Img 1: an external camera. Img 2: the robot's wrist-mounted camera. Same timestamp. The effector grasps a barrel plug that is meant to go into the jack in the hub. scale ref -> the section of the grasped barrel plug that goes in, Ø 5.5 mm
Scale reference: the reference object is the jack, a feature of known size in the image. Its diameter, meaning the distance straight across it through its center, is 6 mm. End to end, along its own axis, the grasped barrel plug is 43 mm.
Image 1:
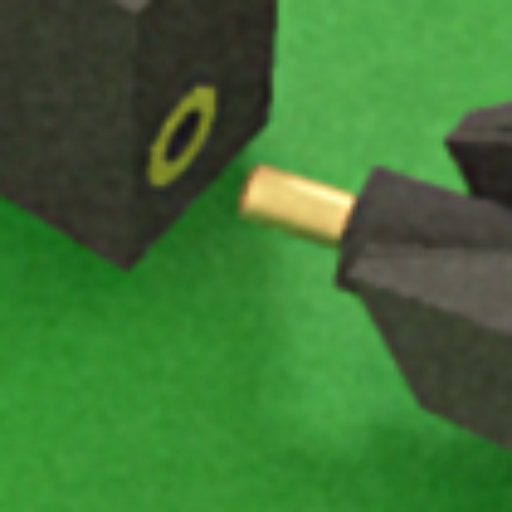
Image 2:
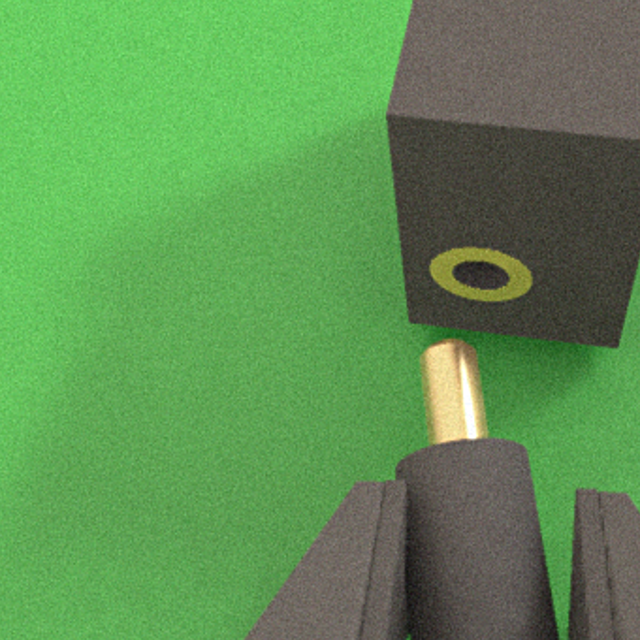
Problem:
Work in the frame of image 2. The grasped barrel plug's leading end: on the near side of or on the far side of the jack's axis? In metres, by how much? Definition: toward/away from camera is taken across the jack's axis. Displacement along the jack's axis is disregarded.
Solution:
Near side, 0.001 m
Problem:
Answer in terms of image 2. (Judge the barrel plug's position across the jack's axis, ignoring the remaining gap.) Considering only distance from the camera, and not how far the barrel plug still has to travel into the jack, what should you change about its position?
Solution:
Move it farther from the camera
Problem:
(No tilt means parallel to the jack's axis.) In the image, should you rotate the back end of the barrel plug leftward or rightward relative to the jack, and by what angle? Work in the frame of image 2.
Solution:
Leftward, 15°
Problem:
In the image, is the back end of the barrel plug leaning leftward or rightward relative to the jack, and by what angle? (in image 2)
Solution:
Rightward, 15°
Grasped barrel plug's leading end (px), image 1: (245, 189)
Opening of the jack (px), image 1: (182, 136)
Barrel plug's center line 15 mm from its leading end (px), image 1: (397, 240)
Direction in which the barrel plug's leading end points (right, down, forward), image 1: [-0.92, -0.30, 0.26]
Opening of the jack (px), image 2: (480, 275)
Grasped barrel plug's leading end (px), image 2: (447, 347)
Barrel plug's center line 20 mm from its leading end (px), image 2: (475, 570)
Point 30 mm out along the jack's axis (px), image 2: (437, 591)
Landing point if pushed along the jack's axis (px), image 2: (459, 268)
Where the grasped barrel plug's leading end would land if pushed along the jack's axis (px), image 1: (168, 144)
